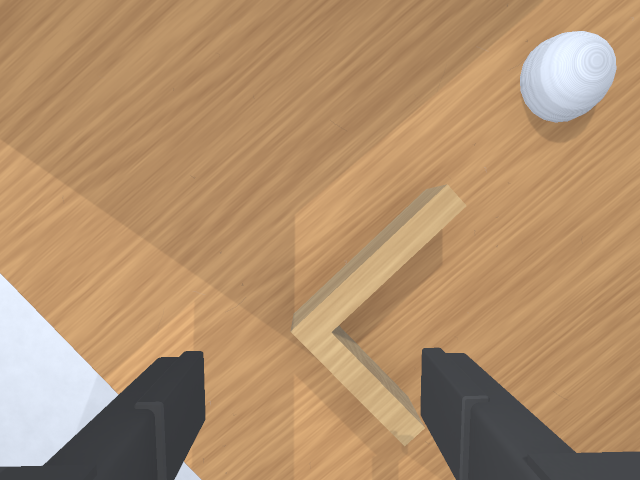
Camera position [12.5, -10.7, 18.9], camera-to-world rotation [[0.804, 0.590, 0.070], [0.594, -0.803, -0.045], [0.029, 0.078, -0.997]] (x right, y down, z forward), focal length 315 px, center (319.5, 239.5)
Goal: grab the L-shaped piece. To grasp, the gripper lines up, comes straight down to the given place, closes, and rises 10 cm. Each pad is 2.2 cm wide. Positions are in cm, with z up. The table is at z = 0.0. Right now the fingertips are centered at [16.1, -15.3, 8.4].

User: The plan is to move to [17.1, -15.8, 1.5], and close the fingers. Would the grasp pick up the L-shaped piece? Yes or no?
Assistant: Yes

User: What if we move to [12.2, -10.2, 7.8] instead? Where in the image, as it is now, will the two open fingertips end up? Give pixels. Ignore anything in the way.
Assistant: [203, 200] and [417, 200]

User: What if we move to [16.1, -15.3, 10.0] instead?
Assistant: [186, 416] and [439, 411]
